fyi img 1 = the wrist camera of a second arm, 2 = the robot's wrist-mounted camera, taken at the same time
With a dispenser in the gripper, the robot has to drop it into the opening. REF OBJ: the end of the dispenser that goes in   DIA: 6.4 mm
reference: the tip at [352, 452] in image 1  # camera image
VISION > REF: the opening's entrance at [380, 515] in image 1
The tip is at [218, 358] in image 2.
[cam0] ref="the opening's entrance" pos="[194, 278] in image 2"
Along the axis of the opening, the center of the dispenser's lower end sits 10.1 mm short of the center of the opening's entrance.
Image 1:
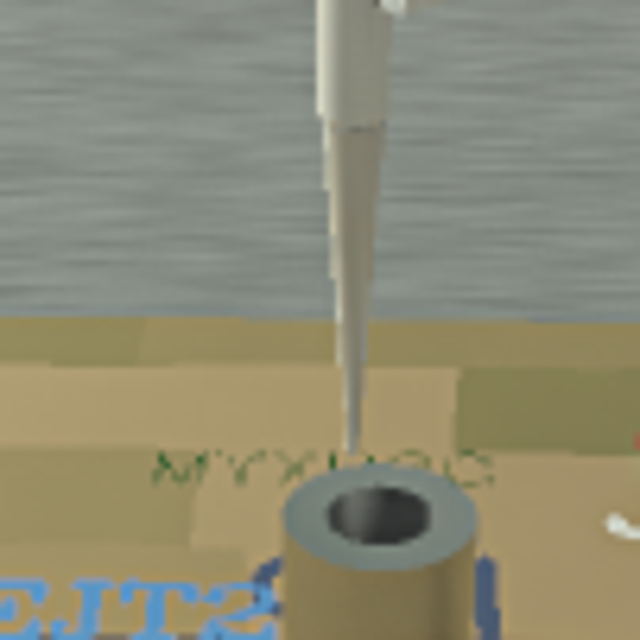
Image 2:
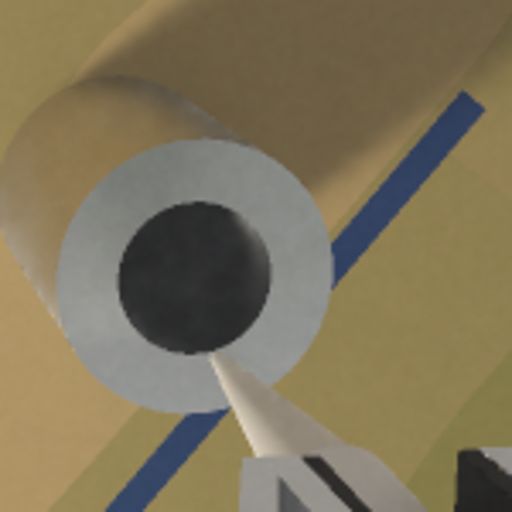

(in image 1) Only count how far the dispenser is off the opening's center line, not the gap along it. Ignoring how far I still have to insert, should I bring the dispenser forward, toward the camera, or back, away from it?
I should bring it back.

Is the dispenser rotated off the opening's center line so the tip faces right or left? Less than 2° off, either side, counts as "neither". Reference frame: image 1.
neither

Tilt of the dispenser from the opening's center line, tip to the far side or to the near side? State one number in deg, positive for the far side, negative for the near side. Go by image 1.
-0.8

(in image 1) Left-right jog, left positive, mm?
-3 mm
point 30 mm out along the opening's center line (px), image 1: [384, 280]
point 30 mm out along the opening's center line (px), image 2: [276, 363]
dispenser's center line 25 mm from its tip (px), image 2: [285, 440]
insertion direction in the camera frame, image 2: [-0.05, -0.31, 0.95]
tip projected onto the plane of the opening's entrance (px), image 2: [193, 330]
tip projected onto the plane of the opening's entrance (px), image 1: [351, 528]

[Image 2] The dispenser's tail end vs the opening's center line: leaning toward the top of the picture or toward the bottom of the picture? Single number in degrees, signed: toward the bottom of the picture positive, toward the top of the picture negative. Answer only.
-0.2
